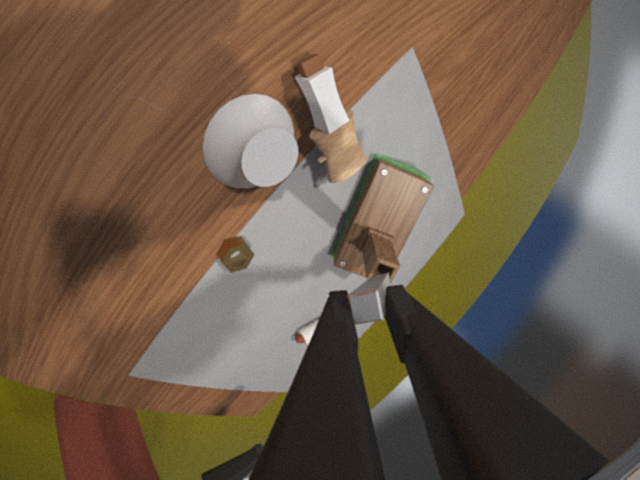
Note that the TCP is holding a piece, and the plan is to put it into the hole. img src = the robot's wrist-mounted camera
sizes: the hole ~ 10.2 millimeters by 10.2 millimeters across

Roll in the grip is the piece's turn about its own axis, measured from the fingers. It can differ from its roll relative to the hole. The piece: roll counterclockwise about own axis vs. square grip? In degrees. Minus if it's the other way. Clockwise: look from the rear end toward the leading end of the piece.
7.1
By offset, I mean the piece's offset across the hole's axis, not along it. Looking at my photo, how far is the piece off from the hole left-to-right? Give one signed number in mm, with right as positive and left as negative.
-2.5 mm
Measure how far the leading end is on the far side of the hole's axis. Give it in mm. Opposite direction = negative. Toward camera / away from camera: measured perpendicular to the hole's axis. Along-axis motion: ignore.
-2.2
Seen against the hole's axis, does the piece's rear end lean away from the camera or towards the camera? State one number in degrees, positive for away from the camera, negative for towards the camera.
-27.9
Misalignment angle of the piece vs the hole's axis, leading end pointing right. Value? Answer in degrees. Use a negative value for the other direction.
4.2
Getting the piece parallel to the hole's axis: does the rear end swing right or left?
Right
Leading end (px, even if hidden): (381,282)
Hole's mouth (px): (383,272)
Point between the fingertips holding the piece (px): (366,303)
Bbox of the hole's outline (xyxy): [372, 263, 394, 282]
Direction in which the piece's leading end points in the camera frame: [0.25, 0.09, 0.96]
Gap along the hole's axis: 13.7 mm
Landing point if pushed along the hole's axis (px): (378,271)
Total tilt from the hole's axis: 28.2°
